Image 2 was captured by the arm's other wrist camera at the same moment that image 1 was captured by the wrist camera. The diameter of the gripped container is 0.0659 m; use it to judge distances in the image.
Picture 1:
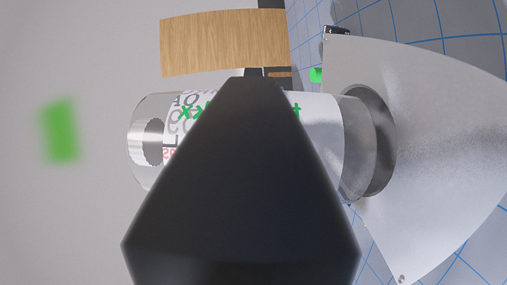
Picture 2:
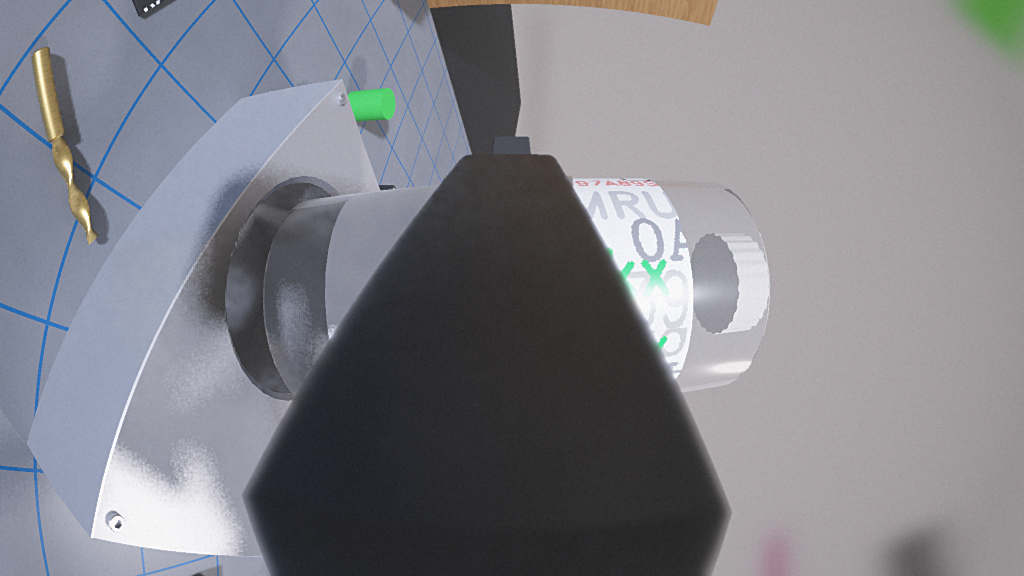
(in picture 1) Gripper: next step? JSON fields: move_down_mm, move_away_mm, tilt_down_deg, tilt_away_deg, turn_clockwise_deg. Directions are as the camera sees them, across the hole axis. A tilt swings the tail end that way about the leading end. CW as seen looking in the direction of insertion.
{"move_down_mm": -5.0, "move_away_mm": 4.0, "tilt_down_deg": 9, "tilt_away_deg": -9, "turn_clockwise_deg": 0}
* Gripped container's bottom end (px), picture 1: [350, 149]
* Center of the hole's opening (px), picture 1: [356, 141]
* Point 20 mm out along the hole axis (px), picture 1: [331, 144]
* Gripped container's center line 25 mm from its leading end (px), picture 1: [313, 148]
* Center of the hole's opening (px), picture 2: [307, 289]
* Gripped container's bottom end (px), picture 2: [317, 306]
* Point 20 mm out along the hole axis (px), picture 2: [357, 296]
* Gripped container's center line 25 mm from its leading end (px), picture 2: [391, 302]
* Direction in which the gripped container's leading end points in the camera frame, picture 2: [-1.00, 0.06, -0.03]
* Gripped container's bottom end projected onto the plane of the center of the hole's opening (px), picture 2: [297, 303]
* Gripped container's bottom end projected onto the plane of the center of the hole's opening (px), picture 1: [361, 148]
